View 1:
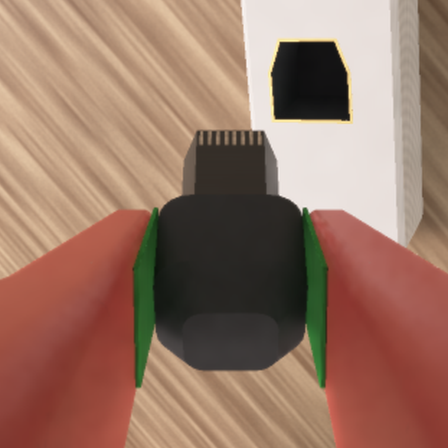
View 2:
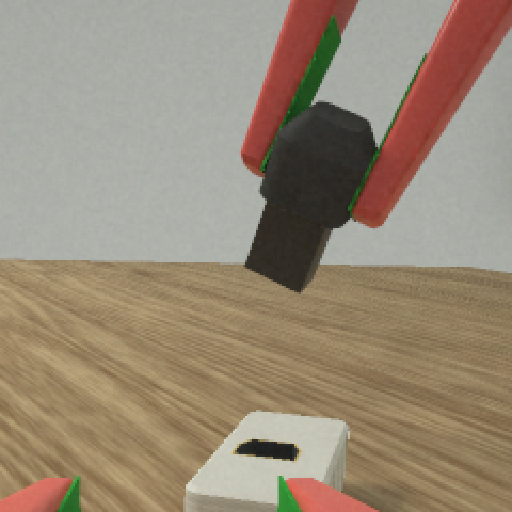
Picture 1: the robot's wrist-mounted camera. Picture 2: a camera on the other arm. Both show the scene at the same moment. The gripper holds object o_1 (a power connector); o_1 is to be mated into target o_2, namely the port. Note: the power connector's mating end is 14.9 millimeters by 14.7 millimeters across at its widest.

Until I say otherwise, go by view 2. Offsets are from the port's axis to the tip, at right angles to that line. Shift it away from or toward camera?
Away

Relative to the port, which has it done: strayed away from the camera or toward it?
toward

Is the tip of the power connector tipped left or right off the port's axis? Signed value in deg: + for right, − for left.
-14

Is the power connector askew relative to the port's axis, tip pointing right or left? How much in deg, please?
14° left

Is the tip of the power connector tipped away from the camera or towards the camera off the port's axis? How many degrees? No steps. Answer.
23° away

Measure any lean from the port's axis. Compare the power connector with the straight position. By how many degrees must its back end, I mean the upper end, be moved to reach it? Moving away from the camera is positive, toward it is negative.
+23°

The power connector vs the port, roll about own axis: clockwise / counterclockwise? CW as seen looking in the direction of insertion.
Clockwise
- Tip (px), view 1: [230, 167]
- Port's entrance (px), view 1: [309, 81]
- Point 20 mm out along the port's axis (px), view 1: [277, 110]
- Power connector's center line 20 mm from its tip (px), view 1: [230, 253]
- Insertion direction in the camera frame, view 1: [0.34, -0.37, 0.86]
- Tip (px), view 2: [283, 269]
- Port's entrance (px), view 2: [268, 449]
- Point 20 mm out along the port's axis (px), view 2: [275, 372]
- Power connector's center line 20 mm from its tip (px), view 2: [311, 192]
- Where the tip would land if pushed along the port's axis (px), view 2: [267, 451]
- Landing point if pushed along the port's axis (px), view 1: [310, 91]
